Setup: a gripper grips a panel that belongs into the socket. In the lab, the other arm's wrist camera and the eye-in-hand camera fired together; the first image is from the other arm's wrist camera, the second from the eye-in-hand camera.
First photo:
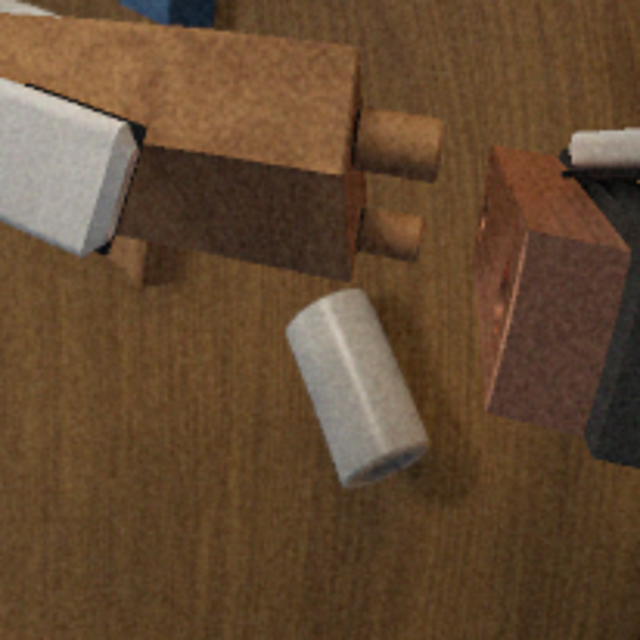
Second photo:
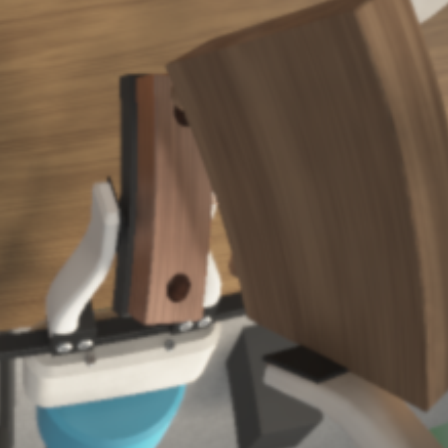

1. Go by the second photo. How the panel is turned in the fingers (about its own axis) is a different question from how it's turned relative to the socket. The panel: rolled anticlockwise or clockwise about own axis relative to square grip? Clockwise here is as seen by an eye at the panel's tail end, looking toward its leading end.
anticlockwise
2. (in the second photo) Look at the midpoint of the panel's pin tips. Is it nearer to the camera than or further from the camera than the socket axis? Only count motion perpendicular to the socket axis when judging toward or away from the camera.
further
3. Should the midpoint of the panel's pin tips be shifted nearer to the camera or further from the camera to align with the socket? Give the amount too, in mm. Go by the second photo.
nearer, 2.6 mm
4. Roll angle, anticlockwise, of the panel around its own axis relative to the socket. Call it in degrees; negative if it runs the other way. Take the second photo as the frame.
25
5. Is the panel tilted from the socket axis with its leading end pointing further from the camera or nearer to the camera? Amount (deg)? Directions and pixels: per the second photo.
0 degrees
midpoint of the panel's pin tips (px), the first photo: [429, 203]
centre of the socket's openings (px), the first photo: [492, 248]
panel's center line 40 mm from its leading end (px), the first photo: [181, 160]
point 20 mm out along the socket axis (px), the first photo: [361, 223]
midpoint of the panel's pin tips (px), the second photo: [213, 180]
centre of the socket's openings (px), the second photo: [185, 200]
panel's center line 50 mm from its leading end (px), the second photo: [336, 194]
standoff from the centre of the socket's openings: 10.2 mm
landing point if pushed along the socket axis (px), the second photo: [195, 178]
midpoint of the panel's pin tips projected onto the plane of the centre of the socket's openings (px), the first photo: [494, 215]
